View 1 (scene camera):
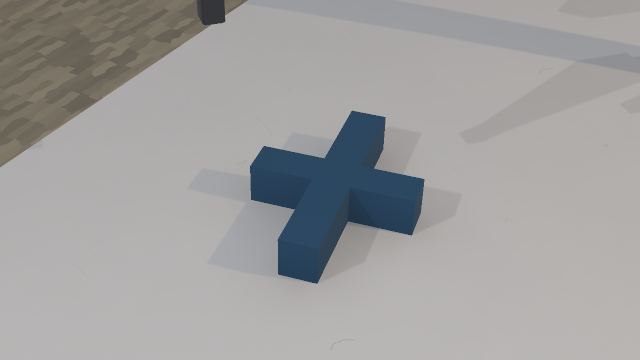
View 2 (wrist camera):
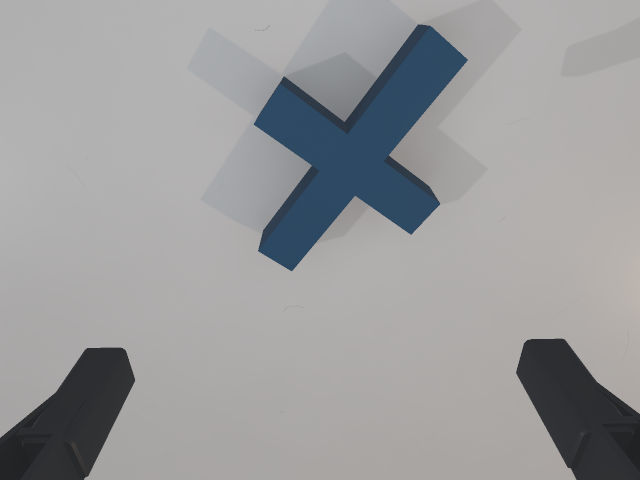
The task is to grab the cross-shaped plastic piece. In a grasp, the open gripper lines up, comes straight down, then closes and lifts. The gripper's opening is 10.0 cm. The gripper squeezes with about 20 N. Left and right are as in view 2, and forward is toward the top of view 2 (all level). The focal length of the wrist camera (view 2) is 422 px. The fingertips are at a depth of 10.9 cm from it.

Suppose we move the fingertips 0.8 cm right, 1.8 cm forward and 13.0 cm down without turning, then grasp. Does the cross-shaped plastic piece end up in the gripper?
Yes

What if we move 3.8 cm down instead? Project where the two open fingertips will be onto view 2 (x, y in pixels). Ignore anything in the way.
(174, 282) and (472, 276)

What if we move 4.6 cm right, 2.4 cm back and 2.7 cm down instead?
(312, 357) and (605, 352)
